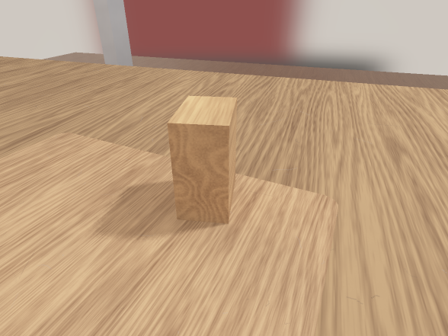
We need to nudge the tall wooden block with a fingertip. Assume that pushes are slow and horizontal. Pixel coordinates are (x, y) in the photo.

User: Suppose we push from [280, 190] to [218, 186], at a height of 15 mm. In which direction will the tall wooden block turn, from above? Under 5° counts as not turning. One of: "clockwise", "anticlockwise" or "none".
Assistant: clockwise
